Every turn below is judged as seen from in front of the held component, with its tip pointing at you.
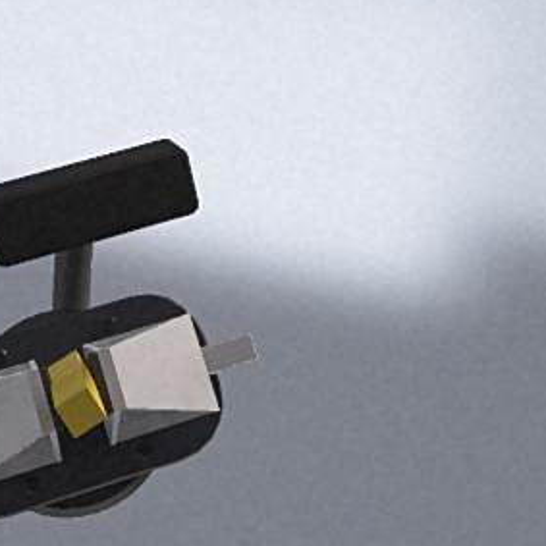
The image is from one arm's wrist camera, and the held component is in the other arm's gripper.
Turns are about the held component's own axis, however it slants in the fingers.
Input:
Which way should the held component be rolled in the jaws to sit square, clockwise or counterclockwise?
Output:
Clockwise
